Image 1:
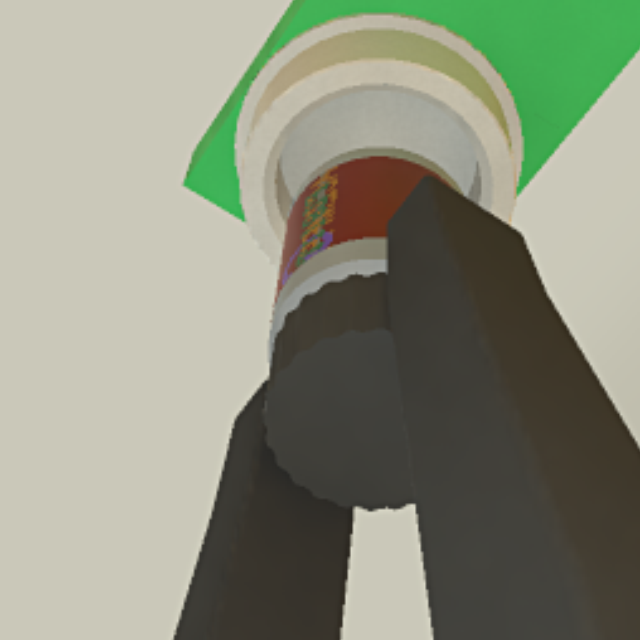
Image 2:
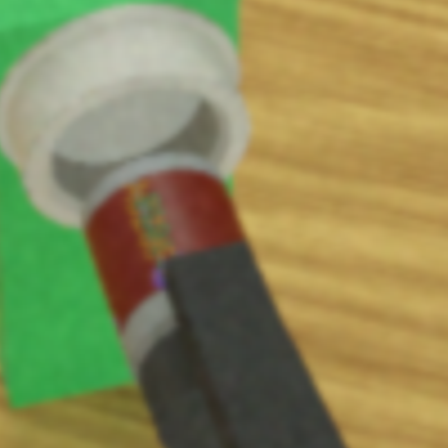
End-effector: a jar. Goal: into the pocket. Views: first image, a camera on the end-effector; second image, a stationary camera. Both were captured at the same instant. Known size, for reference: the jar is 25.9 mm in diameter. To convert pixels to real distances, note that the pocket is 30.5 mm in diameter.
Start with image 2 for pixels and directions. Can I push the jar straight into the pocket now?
Yes. It's lined up and straight, so guide it straight in.
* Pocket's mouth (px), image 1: (377, 193)
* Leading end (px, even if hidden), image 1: (379, 226)
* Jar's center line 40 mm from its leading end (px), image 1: (376, 387)
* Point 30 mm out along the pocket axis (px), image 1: (375, 297)
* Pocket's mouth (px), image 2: (137, 154)
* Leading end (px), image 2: (150, 196)
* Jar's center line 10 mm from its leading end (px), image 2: (166, 240)
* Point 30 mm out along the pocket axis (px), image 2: (186, 287)
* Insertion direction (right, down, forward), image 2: [-0.23, -0.72, 0.65]
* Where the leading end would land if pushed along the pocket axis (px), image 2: (134, 154)
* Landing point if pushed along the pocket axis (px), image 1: (380, 195)

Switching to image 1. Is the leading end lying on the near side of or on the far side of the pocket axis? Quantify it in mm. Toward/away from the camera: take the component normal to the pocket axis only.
Far side, 0.4 mm

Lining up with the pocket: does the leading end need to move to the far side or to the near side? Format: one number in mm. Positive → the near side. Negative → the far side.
0.4
